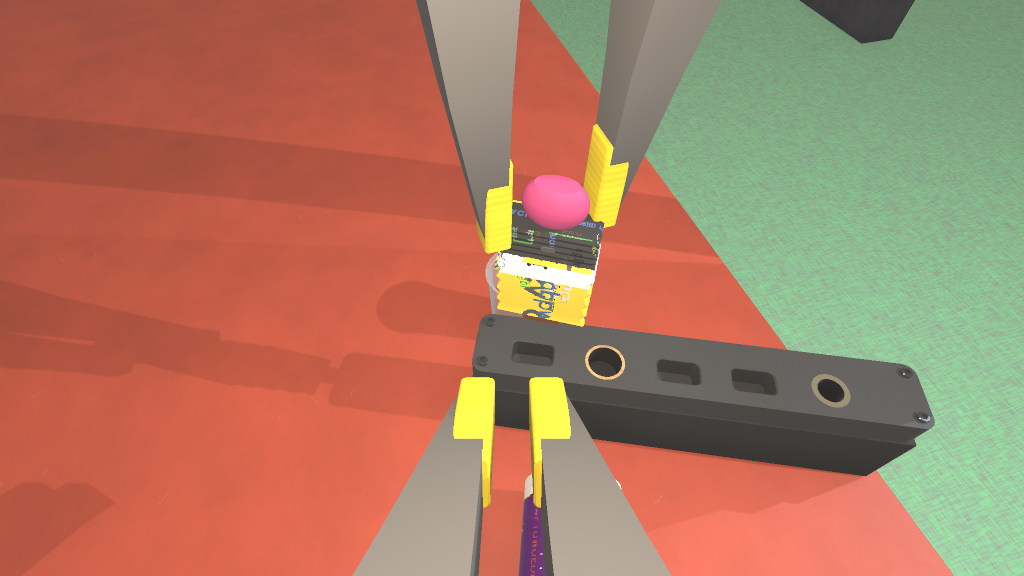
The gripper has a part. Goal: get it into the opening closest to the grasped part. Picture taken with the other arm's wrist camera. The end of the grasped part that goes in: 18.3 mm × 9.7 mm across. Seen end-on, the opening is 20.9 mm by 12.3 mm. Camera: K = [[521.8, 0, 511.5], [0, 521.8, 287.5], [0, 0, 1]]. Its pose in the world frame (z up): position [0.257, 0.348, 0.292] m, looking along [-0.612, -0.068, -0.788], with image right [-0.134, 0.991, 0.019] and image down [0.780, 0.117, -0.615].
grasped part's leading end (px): (542, 314)
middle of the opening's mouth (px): (532, 352)
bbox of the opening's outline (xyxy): [511, 340, 553, 365]
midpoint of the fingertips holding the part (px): (546, 227)
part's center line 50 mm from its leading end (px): (550, 242)
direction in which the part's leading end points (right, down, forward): [-0.02, 0.60, 0.80]
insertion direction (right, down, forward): [-0.02, 0.62, 0.79]
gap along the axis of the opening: 28 mm
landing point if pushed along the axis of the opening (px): (539, 345)
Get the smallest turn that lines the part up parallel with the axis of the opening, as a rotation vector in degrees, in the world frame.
[0, -1, 0]
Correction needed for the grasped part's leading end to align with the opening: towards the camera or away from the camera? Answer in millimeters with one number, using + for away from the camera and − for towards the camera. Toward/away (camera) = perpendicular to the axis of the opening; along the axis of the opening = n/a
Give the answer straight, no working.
-5
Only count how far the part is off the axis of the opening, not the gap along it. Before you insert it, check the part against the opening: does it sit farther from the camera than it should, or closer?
Farther
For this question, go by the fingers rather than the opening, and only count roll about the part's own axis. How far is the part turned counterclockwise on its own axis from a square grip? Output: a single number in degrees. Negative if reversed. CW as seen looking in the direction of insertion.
-31
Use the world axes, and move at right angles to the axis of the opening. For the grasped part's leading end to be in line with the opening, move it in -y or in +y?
-y
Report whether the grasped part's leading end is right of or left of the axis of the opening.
right
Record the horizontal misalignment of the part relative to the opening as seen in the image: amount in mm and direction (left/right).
3 mm right
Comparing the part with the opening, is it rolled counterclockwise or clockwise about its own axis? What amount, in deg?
clockwise, 6°
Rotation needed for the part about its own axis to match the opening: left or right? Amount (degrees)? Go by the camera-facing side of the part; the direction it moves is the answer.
right, 6°
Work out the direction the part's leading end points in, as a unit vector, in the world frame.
[-0.02, 0.00, -1.00]
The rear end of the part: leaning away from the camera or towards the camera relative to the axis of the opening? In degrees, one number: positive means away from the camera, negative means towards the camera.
-1
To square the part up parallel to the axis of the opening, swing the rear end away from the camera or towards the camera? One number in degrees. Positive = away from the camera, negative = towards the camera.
1
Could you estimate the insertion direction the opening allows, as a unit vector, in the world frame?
[0.00, 0.00, -1.00]
